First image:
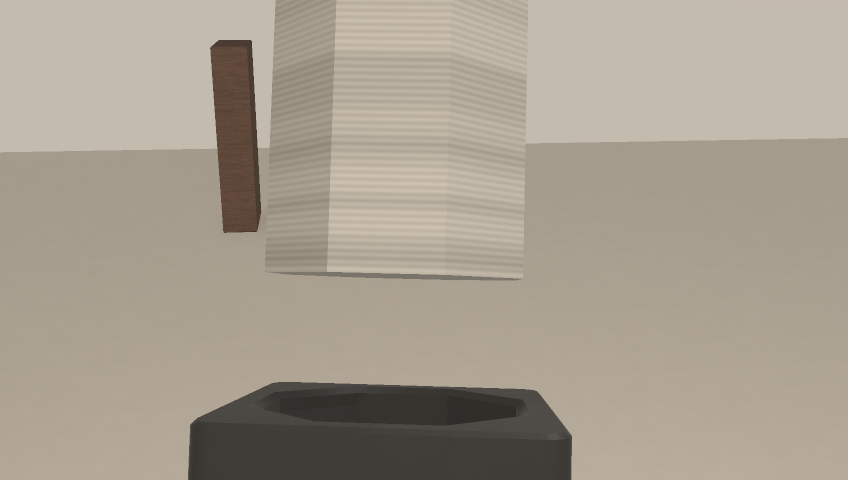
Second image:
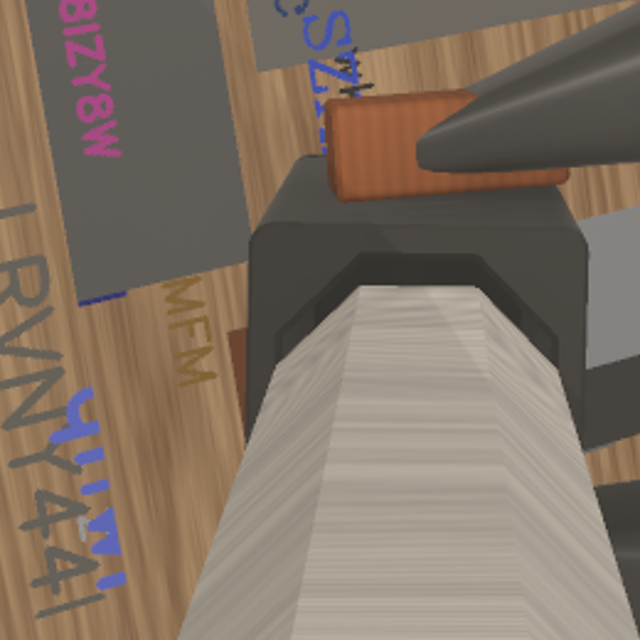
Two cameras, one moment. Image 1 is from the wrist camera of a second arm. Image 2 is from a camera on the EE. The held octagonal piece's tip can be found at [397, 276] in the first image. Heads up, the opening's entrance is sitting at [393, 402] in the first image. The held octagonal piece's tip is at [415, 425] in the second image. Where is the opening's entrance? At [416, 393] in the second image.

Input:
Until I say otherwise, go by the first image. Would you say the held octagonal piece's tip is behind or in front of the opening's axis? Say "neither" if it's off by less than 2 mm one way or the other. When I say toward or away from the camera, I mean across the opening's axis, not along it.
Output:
neither
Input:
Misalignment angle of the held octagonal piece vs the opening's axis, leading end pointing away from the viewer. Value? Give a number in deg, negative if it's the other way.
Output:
0
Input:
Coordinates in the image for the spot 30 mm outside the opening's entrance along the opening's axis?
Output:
[402, 80]
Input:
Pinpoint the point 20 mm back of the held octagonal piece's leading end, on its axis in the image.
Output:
[403, 63]
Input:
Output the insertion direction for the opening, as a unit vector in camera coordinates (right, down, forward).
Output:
[-0.02, 1.00, -0.06]
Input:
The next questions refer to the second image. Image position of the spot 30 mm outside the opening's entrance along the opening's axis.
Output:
[414, 488]
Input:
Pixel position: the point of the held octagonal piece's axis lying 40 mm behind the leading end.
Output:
[412, 582]
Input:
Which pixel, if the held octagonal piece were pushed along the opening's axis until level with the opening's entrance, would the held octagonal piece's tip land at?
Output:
[416, 393]
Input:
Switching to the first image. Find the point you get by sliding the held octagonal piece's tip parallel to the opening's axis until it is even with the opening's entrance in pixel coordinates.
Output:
[393, 402]
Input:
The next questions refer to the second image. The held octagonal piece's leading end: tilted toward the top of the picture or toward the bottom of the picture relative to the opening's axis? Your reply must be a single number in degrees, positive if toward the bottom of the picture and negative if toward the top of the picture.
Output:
0
